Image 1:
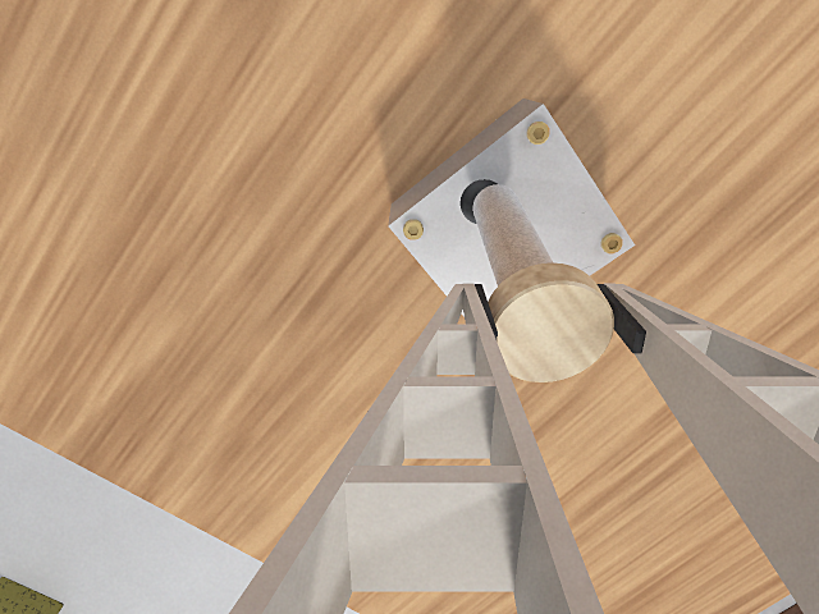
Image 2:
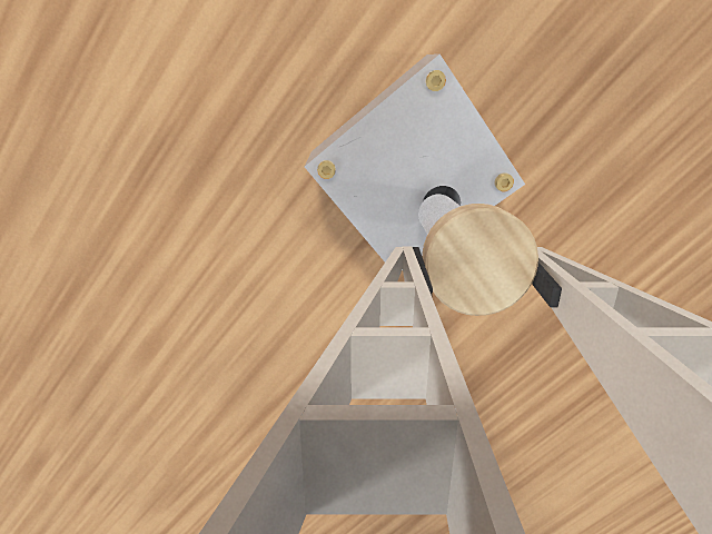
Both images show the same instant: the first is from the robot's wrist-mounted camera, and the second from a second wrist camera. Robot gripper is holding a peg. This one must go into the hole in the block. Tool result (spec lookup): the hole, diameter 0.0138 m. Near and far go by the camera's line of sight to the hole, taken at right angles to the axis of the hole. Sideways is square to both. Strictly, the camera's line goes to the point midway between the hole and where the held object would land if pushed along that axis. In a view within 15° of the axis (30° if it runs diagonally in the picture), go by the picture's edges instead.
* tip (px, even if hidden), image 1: [494, 204]
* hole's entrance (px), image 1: [482, 202]
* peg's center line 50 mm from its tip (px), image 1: [533, 294]
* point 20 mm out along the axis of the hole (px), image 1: [492, 219]
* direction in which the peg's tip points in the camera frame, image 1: [-0.03, -0.54, 0.84]
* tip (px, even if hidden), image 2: [437, 212]
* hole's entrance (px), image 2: [441, 204]
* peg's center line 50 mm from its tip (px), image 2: [467, 247]
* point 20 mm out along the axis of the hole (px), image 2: [452, 223]
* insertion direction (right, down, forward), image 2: [0.00, -0.41, 0.91]
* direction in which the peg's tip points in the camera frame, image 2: [0.03, -0.28, 0.96]
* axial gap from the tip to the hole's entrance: 6.6 mm
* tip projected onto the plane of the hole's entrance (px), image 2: [434, 207]
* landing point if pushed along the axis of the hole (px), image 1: [491, 199]
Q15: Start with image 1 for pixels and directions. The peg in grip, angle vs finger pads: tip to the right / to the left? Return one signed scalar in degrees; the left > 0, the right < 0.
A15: 2
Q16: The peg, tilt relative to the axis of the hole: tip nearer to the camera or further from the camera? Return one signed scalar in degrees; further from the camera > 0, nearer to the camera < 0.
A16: -8
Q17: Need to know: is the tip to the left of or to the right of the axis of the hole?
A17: right
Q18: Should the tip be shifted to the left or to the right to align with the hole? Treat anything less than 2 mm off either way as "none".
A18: left
